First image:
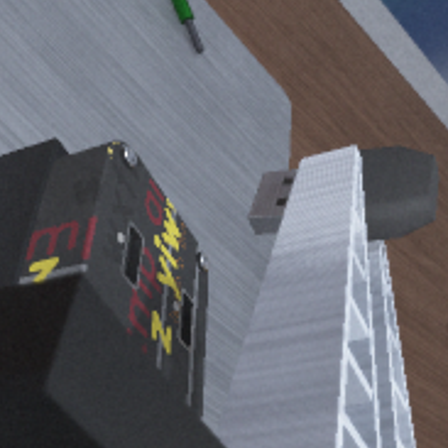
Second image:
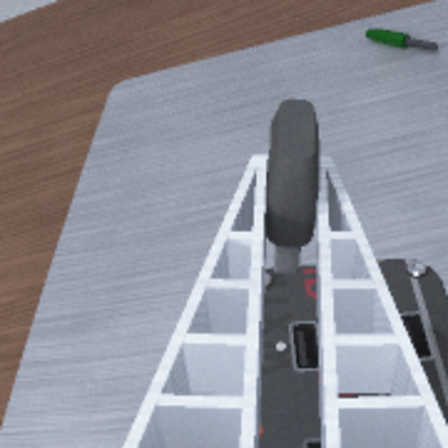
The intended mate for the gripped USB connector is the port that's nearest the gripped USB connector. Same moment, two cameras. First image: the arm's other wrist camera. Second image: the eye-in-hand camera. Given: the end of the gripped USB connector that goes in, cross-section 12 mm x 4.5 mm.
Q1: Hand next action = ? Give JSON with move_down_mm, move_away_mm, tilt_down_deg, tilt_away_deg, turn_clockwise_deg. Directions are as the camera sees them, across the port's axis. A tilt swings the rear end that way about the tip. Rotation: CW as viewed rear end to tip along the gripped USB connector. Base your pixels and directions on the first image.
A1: {"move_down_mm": 3.4, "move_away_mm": 2.2, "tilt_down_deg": -10, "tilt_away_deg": 7, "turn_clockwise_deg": -5}
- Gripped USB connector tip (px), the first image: (259, 202)
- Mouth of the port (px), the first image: (133, 255)
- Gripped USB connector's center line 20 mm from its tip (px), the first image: (366, 193)
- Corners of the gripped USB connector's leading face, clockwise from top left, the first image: (262, 171), (270, 189), (255, 235), (246, 217)
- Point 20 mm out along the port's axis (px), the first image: (226, 231)
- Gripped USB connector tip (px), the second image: (286, 246)
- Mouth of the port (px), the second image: (306, 345)
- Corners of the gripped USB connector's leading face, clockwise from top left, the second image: (274, 220), (298, 221), (298, 273), (273, 272)
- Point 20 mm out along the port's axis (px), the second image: (307, 278)
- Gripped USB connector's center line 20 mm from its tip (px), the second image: (292, 176)
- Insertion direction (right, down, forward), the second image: [0.00, 0.88, 0.48]
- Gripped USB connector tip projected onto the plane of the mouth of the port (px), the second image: (286, 344)
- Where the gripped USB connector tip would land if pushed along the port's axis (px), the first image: (123, 239)
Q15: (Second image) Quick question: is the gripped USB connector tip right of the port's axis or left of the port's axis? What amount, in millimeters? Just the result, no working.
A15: Left, 4.0 mm
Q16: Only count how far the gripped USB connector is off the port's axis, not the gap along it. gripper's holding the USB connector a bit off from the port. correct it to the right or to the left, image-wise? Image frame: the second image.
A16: to the right
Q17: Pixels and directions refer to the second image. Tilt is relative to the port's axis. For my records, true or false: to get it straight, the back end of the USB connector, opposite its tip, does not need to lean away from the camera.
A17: False
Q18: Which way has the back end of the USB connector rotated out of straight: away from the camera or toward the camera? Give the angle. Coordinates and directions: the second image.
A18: Toward the camera, 12°
